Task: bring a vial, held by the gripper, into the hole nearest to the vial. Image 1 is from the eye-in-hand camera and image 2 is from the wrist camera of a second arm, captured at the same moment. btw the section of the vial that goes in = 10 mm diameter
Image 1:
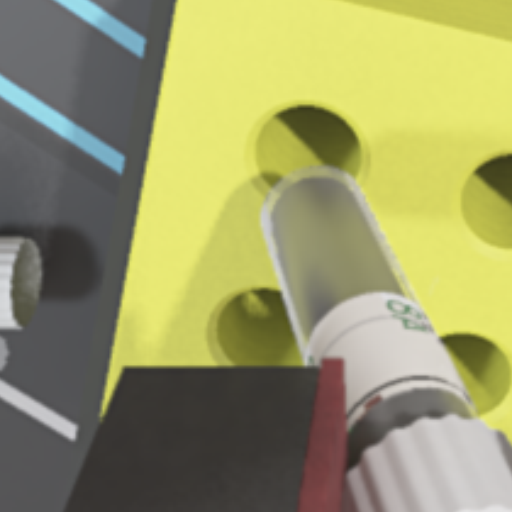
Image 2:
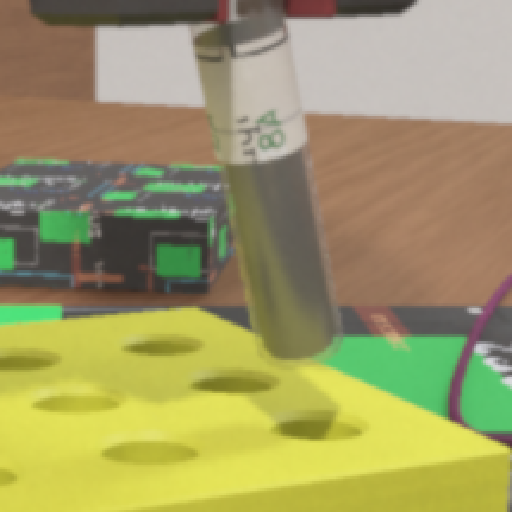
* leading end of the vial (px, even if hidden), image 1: (312, 210)
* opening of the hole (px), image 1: (307, 158)
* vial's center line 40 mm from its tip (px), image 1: (422, 475)
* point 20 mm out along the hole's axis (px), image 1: (278, 255)
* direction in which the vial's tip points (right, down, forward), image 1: [-0.28, -0.31, 0.91]
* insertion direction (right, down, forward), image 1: [0.02, -0.33, 0.94]
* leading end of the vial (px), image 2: (301, 351)
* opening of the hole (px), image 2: (316, 424)
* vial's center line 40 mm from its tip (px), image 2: (234, 9)
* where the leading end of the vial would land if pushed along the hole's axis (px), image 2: (299, 424)
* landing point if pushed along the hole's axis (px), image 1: (323, 170)

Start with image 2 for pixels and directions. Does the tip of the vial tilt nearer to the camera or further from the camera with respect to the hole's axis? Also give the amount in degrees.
further, 12.5°

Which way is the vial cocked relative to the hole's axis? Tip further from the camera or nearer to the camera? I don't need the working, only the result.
further

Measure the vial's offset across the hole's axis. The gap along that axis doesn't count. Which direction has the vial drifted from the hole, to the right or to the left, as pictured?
It has drifted to the left.

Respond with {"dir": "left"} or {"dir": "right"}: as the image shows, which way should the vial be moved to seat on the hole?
{"dir": "right"}

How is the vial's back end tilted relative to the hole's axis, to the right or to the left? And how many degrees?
left, 11.7°

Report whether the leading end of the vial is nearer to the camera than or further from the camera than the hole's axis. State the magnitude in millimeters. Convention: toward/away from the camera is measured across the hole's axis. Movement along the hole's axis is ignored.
nearer, 0.2 mm

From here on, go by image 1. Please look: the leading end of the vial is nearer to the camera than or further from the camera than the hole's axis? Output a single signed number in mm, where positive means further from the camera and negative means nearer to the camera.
+0.8
